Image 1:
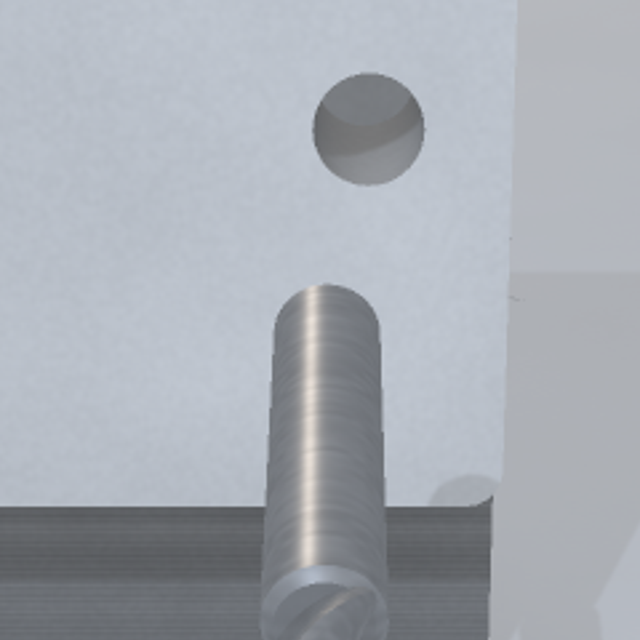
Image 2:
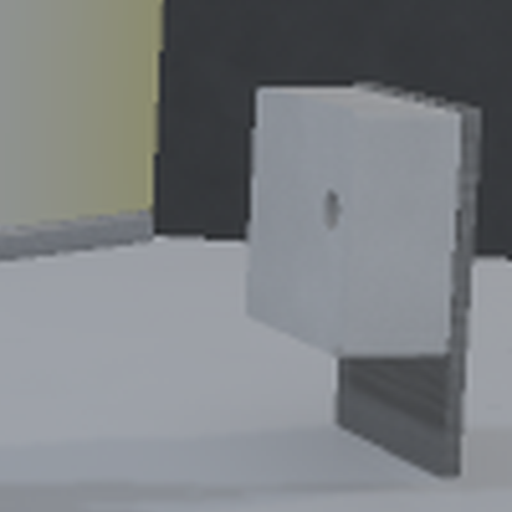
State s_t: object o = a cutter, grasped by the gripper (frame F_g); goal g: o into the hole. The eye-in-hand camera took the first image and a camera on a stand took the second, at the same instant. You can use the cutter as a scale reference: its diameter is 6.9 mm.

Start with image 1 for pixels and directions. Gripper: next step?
Swing the cutter's tail end 7° toward the top of the picture, pivoting on its leading end. Move the cutter 3 mm right and 4 mm toward the top of the picture. Then push it straight in.
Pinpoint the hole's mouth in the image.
(368, 130)
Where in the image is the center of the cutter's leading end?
(327, 329)
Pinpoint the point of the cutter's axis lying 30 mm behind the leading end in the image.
(324, 550)
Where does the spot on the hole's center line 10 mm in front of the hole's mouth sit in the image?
(370, 159)
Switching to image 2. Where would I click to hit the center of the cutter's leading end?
(150, 225)
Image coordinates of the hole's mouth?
(331, 210)
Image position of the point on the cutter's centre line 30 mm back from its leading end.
(16, 243)
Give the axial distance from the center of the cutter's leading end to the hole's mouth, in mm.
40 mm
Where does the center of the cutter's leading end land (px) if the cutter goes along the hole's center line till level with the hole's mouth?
(324, 226)
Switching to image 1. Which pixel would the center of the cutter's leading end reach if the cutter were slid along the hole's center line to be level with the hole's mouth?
(325, 181)
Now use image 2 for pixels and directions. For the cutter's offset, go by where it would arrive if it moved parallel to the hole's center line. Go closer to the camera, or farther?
Closer.
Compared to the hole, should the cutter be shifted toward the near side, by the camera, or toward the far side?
Toward the near side, 4 mm.
